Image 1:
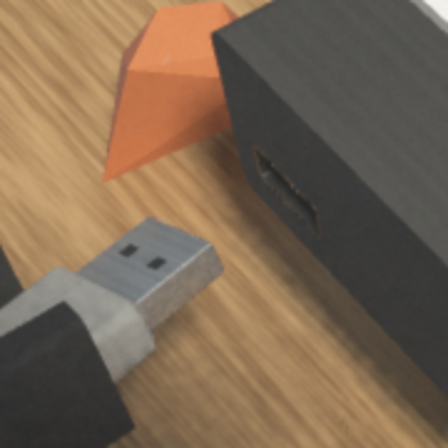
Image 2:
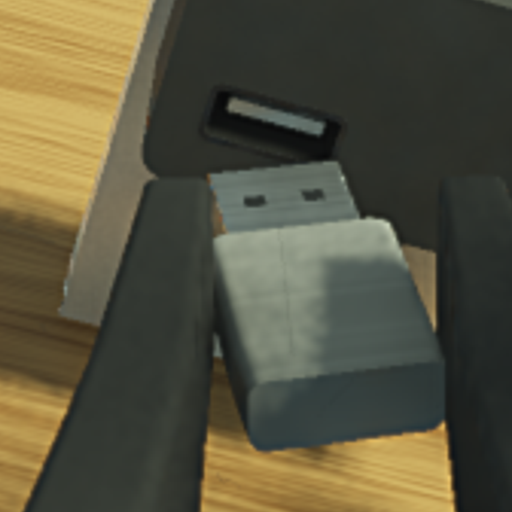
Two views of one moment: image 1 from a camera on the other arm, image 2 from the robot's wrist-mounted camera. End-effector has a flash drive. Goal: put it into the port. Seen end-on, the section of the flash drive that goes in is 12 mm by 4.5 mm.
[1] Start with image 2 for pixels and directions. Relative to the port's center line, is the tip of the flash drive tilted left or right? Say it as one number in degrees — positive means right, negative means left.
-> -11

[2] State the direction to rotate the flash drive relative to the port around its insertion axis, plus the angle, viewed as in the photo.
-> clockwise, 18°

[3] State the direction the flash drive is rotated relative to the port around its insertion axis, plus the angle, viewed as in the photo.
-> counterclockwise, 18°

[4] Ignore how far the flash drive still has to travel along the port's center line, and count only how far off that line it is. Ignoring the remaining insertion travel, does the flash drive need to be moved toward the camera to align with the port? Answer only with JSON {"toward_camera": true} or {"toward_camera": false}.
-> {"toward_camera": false}

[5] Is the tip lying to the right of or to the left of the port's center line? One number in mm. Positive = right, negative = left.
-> 0.2

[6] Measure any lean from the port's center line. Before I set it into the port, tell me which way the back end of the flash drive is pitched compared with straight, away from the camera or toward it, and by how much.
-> Away from the camera by 2°
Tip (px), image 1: (187, 242)
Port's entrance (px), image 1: (287, 191)
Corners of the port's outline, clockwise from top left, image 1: (255, 146), (314, 209), (320, 237), (261, 175)
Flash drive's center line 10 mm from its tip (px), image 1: (121, 294)
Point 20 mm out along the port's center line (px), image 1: (141, 275)
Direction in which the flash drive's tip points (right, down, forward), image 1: [0.62, -0.61, 0.50]
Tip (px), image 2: (273, 187)
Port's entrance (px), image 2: (273, 128)
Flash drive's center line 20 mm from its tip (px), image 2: (315, 310)
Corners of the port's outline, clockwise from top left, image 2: (218, 88), (342, 122), (326, 167), (203, 133)
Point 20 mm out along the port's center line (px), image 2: (269, 231)
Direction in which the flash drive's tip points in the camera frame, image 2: [-0.19, -0.43, 0.88]
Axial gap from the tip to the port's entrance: 13.6 mm
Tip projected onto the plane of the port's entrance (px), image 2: (275, 119)
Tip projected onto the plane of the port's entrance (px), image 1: (286, 186)
